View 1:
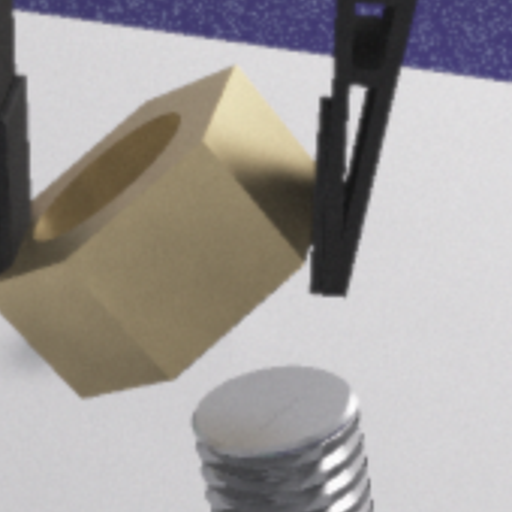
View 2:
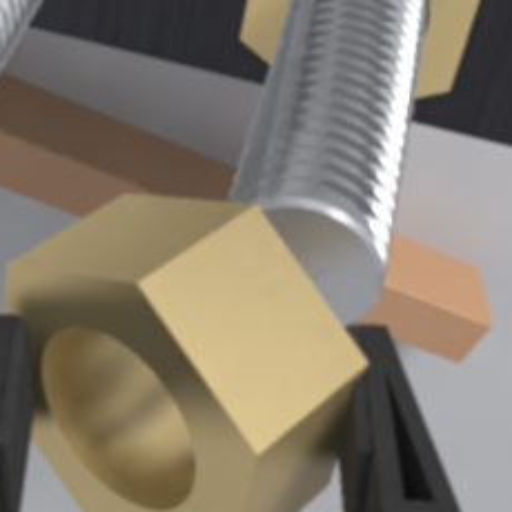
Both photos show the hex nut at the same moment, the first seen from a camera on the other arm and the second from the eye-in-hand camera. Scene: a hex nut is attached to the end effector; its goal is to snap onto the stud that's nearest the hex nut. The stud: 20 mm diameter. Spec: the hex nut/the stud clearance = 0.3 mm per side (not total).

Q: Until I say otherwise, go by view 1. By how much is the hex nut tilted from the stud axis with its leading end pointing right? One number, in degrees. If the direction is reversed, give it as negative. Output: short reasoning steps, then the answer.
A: Leading end at [207, 291]
10 mm back along its center line: [149, 224]
If it were straight, that would be at [192, 209]
The difference has a component of 44.9 px left
At about 9.22 px/mm, that's 44.9 / 9.22 = 4.9 mm
Its rear end leans asin(4.9 / 10) = 29° that way, so its leading end points right
=> 29

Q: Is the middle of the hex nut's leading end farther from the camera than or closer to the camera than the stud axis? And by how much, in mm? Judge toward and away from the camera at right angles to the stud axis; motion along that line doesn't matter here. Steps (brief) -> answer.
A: View 1: leading end at [207, 291], stud at [273, 404]
View 2: leading end at [228, 337], stud at [297, 273]
Let g be the gap along the axis, d the offset away from view 1's camera, and s the offset to the right in view 1
s ≈ -5.0 mm
In view 1 it looks 13.7 mm out along the axis: 0.87 g + 0.49 d + 0.01 s = 13.7
In view 2 it looks 8.1 mm out along the axis: 0.63 g - 0.75 d - 0.2 s = 8.1
Solving: g = 14.3 mm, d = 2.6 mm
=> Farther, 2.6 mm
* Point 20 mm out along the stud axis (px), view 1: [245, 247]
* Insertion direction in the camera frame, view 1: [0.10, 0.84, 0.54]
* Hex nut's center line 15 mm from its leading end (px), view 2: [130, 410]
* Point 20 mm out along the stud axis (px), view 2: [269, 393]
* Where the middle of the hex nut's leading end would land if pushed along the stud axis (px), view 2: [251, 254]
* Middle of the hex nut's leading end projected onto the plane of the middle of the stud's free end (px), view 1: [229, 402]

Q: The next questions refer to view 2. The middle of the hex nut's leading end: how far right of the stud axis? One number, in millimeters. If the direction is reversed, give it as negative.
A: -5.4

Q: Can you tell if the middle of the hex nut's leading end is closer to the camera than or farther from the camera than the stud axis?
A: Closer

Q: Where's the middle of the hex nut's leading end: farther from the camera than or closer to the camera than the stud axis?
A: Closer
